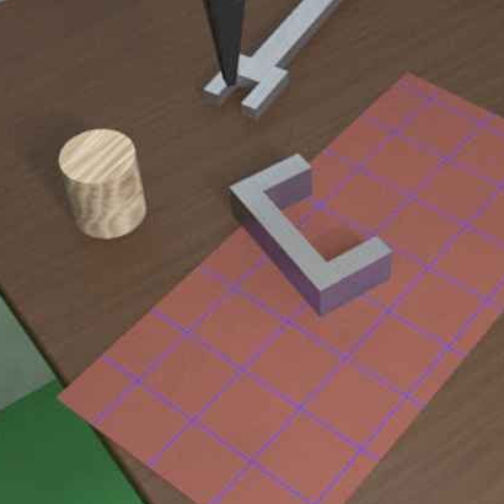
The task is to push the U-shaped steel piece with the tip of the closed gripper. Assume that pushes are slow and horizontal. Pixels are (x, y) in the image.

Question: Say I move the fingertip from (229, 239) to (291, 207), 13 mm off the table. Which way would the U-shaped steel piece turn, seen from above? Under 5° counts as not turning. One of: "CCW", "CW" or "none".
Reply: CW
